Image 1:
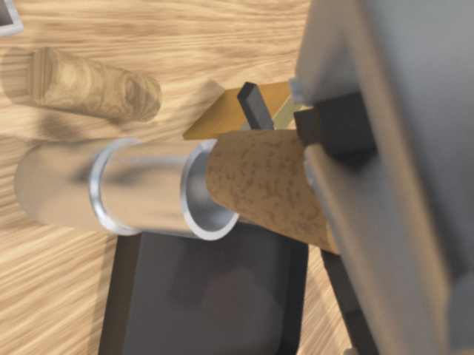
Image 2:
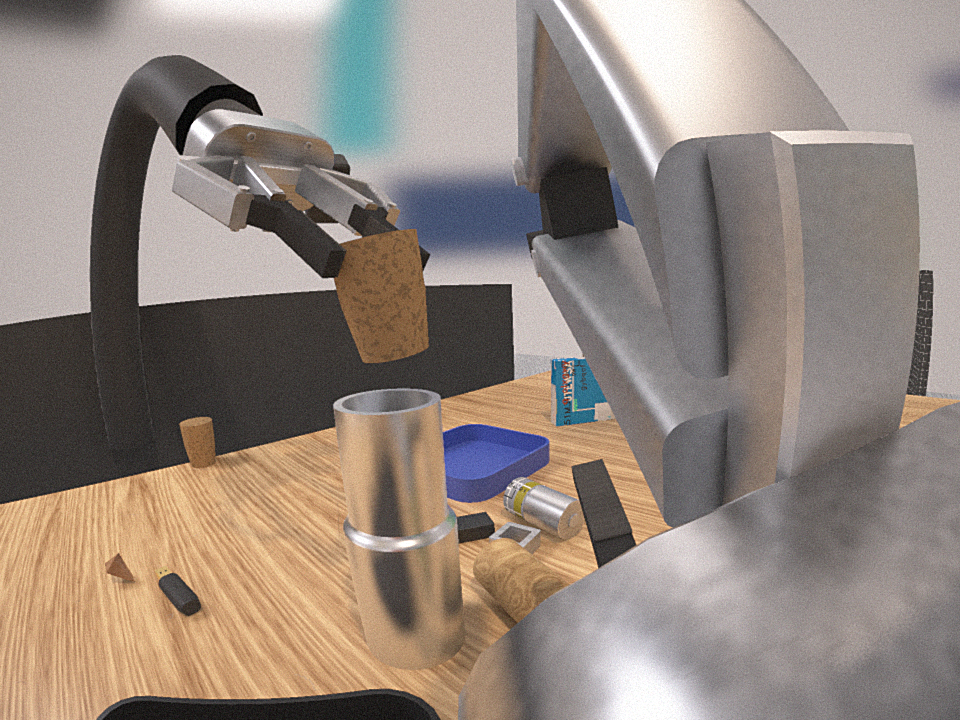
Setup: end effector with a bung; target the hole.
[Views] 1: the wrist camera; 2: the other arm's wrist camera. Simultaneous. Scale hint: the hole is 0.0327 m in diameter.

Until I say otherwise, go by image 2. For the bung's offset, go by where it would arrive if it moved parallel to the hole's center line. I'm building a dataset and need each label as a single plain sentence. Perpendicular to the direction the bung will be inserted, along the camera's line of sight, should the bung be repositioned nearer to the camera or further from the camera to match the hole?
It should be repositioned nearer to the camera.
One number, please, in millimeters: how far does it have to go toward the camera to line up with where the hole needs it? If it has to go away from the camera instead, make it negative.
+12.6 mm
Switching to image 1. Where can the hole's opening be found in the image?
[215, 189]
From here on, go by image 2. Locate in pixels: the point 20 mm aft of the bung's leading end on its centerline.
[383, 301]
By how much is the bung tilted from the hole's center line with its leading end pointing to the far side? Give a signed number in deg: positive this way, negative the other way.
4.1
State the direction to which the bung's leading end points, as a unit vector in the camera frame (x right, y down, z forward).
[0.18, 0.95, 0.25]
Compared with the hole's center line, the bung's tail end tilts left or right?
Left
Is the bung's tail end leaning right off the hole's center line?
No
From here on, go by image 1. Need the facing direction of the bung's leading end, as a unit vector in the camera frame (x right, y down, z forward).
[-0.80, -0.19, 0.57]
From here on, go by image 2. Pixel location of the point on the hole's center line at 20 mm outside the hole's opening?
[382, 344]
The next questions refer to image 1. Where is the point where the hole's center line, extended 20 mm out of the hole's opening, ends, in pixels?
[258, 191]
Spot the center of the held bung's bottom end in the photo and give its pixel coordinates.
[230, 168]
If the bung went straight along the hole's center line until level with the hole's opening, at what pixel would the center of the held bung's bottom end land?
[196, 168]
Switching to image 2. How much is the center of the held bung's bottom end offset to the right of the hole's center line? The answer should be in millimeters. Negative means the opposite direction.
4.5
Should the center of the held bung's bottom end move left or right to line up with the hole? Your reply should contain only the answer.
Left
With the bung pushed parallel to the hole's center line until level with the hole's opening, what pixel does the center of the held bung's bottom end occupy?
[398, 391]
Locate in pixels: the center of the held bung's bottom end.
[395, 352]
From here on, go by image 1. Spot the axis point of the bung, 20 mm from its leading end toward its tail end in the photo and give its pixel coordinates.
[280, 179]
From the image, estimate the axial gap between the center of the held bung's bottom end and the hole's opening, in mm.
15.4 mm
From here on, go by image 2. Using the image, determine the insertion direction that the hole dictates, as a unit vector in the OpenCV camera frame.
[0.04, 0.99, 0.15]
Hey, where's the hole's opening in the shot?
[386, 400]
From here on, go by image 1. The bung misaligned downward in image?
No
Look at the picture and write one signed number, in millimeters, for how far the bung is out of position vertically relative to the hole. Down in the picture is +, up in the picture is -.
-7.9 mm
